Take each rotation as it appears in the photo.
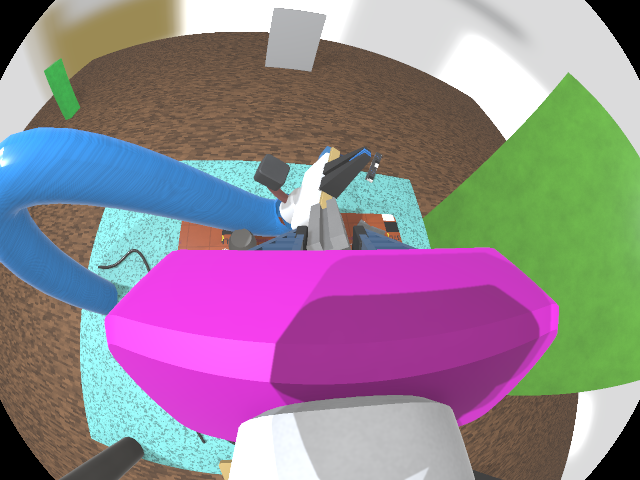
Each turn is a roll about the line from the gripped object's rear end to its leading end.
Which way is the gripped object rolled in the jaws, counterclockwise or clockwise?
counterclockwise

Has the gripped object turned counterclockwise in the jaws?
yes
